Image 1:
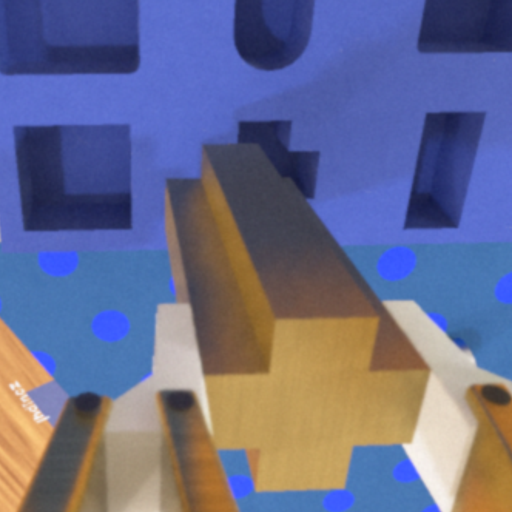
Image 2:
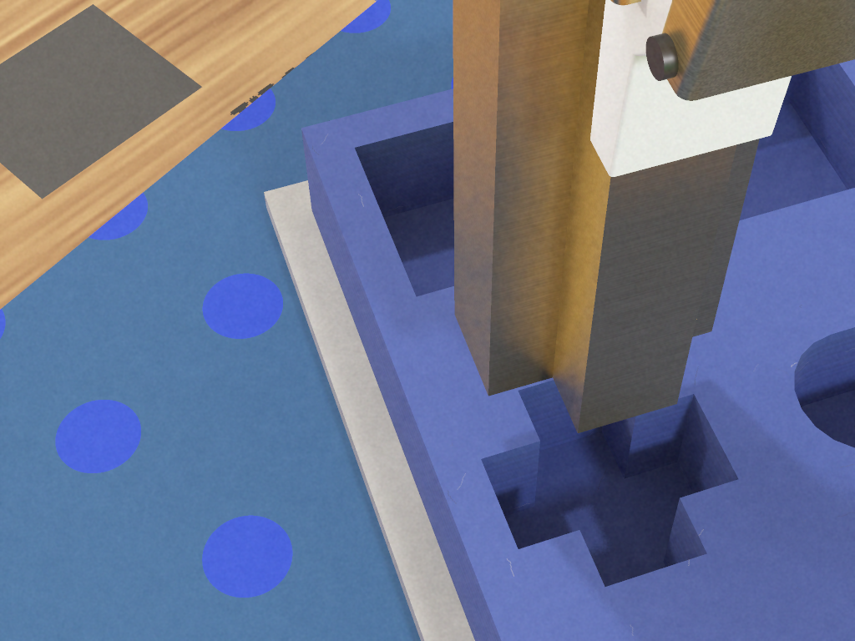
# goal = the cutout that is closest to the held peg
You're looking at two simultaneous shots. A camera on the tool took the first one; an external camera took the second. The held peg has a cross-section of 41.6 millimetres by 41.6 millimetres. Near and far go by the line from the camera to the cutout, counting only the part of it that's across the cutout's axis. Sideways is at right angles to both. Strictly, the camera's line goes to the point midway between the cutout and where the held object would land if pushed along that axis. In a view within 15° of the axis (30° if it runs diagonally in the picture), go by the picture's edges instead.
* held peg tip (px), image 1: (226, 202)
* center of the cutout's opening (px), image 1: (260, 176)
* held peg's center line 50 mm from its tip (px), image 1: (257, 278)
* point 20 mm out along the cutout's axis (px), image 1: (273, 196)
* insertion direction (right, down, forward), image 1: [-0.04, -0.42, 0.91]
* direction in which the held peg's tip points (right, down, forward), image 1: [-0.04, -0.42, 0.91]
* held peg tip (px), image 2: (582, 322)
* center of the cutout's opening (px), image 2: (609, 469)
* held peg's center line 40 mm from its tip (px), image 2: (599, 175)
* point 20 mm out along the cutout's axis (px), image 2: (618, 412)
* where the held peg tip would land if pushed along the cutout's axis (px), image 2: (573, 395)
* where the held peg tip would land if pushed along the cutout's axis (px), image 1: (216, 177)
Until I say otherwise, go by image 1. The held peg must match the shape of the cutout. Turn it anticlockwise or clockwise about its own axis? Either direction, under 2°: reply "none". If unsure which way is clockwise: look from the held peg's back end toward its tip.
none
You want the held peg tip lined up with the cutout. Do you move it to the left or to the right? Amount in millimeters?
right, 15 mm
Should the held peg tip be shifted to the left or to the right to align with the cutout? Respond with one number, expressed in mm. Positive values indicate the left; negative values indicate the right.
-15
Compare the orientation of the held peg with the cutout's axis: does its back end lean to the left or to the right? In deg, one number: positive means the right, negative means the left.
0
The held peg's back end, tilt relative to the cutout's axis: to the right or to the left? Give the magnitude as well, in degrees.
0°
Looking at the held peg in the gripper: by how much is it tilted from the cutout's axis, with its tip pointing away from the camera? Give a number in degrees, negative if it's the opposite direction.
0
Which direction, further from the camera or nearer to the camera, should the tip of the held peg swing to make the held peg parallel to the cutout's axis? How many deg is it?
0°
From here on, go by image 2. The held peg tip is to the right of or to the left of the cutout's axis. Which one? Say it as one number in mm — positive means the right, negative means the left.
-8
